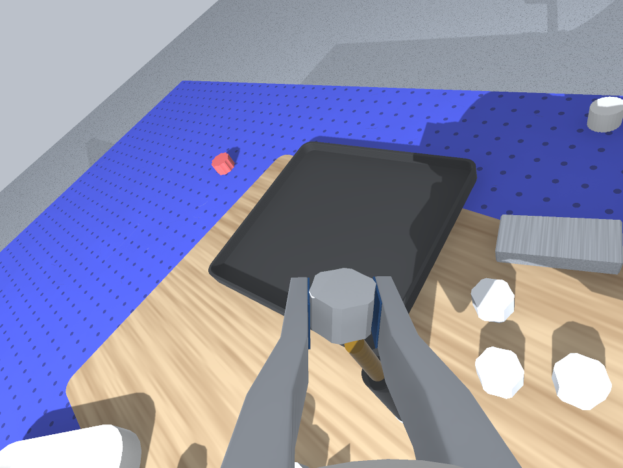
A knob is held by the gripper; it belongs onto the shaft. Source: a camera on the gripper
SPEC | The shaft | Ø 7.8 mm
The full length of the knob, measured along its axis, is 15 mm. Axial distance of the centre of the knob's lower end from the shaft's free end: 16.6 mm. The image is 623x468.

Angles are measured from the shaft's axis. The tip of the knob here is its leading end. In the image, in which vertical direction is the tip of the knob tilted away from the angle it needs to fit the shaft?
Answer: Down
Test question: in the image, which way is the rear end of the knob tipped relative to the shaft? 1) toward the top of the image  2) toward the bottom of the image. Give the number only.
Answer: 1
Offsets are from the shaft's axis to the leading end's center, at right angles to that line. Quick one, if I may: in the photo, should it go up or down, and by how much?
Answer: Down, 1.3 mm
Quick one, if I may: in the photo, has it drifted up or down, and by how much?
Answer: Up, 1.3 mm
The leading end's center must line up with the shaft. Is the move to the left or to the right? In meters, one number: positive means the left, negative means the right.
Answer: 0.0008
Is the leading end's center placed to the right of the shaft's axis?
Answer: Yes
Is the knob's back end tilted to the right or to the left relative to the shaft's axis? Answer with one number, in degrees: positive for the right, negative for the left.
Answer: 21
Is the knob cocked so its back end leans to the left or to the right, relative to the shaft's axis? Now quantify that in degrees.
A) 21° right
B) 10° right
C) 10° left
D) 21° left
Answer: A
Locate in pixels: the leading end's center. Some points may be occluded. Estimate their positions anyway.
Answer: [341, 321]
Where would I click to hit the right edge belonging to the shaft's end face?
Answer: [364, 341]
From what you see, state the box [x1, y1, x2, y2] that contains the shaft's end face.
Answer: [344, 333, 364, 353]
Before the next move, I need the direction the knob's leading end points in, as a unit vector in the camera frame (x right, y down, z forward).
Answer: [0.01, 0.88, 0.48]
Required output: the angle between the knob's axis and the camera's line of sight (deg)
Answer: 49°
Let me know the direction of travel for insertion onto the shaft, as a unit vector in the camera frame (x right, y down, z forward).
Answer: [0.39, 0.59, 0.71]
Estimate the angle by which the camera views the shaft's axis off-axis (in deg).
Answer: 28°
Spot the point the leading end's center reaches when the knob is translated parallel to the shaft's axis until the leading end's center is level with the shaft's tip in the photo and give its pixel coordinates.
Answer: [356, 339]
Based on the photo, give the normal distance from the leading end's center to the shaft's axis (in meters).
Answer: 0.0015 m
